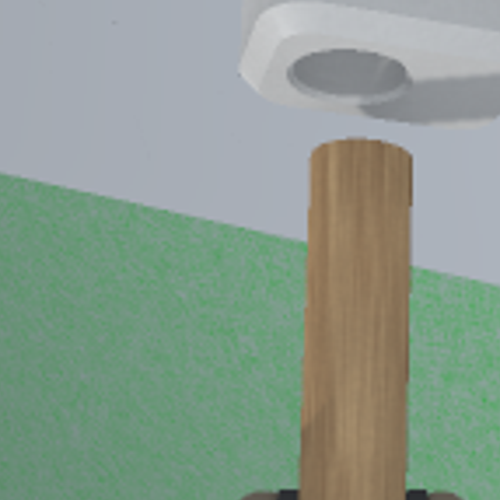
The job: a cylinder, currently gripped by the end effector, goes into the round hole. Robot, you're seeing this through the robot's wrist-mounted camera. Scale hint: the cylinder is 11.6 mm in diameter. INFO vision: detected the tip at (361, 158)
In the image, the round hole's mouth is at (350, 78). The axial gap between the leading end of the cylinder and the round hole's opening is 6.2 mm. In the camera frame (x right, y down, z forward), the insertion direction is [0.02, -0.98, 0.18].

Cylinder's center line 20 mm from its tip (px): (356, 329)
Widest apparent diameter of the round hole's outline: 114 px
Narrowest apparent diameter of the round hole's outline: 49 px
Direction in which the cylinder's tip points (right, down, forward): [0.02, -0.98, 0.18]
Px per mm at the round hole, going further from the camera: 4.0
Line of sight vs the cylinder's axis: 69 deg
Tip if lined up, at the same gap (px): (348, 132)
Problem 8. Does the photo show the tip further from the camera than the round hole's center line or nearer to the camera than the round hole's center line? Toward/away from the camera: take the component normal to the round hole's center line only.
Further
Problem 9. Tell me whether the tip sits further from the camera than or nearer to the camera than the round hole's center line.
Further
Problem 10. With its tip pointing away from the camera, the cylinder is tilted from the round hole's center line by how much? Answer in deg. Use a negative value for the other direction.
0
